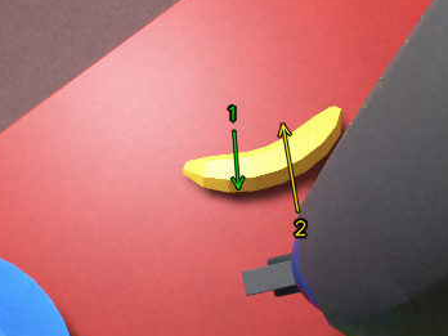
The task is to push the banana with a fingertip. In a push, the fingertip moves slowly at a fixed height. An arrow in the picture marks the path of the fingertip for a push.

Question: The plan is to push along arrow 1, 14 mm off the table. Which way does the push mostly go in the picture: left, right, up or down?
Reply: down

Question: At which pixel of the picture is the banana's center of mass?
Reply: (271, 158)

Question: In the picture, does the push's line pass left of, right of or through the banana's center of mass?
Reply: Left of it

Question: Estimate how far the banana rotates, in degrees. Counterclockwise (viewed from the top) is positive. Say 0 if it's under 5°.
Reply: 34
